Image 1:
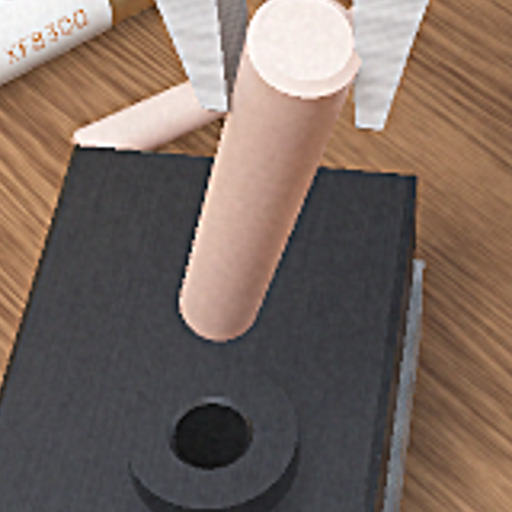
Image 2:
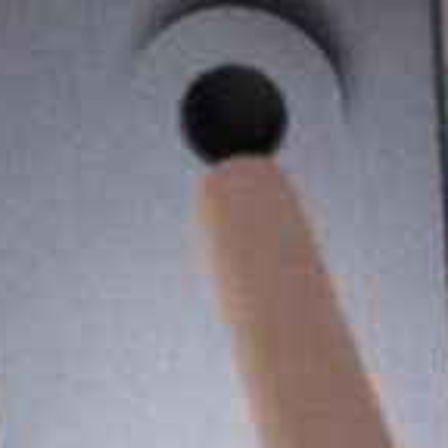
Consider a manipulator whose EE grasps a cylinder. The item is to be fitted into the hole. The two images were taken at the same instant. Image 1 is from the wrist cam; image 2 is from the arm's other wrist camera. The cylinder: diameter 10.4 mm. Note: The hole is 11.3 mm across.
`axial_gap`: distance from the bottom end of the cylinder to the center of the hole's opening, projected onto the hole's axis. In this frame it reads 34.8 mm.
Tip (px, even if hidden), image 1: (218,304)
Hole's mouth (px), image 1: (210,432)
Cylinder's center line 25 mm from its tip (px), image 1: (239,242)
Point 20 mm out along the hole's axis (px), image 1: (200,356)
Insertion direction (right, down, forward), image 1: [0.03, 0.63, 0.78]
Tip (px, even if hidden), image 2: (242,197)
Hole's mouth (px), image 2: (233,118)
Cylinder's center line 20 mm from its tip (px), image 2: (279,306)
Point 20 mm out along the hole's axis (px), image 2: (217,154)
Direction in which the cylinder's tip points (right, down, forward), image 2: [-0.24, -0.50, 0.83]
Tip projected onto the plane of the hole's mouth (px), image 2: (266,127)
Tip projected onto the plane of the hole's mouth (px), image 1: (233,443)
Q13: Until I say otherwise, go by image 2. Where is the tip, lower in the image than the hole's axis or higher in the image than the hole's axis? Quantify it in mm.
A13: Lower, 1.1 mm
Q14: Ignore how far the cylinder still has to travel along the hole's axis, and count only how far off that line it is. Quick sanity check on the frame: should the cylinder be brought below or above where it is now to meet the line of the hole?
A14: Above
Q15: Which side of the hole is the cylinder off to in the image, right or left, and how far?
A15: Right, 3.8 mm
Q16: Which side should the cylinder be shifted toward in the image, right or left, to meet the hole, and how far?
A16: Left, 3.8 mm
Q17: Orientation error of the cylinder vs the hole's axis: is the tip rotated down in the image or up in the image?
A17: Up
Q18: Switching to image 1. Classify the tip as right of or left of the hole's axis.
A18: Right
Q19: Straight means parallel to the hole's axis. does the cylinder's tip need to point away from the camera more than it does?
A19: no
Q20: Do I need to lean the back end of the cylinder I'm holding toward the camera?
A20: No.
